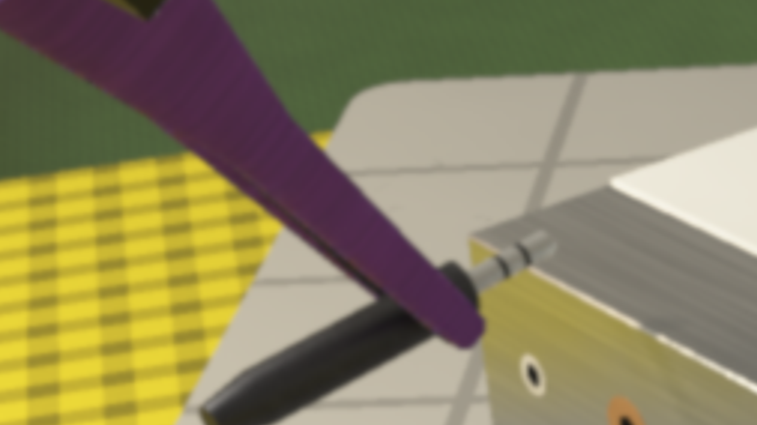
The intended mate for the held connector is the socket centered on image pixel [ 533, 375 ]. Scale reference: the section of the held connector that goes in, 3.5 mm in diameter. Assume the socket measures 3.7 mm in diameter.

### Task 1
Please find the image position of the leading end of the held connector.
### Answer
[549, 240]
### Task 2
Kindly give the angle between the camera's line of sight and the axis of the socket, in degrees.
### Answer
63.5
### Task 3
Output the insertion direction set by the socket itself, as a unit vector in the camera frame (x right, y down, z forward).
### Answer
[0.80, -0.30, 0.51]
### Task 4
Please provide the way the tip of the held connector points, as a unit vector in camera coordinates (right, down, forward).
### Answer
[0.78, -0.44, 0.45]
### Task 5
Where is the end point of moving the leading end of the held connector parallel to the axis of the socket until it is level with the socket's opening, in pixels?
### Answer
[589, 226]
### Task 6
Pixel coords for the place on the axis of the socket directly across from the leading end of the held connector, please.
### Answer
[495, 389]
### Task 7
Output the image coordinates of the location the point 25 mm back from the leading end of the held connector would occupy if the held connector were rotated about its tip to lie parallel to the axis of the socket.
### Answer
[386, 299]
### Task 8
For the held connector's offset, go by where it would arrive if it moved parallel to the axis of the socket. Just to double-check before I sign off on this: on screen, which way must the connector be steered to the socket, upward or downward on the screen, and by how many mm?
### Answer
Downward, 16.5 mm
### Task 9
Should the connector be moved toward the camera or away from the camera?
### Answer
away from the camera
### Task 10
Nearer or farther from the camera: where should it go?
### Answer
farther
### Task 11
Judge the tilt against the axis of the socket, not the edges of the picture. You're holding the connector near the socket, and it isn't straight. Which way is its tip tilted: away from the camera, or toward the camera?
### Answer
toward
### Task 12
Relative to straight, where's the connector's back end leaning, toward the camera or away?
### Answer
It's leaning away from the camera.
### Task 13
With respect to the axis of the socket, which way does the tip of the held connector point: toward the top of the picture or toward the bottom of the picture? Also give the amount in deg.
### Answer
7.9° up
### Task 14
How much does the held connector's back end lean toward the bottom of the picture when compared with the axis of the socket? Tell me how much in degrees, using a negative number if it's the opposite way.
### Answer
+7.9
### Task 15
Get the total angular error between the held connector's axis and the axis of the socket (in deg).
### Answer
8.6
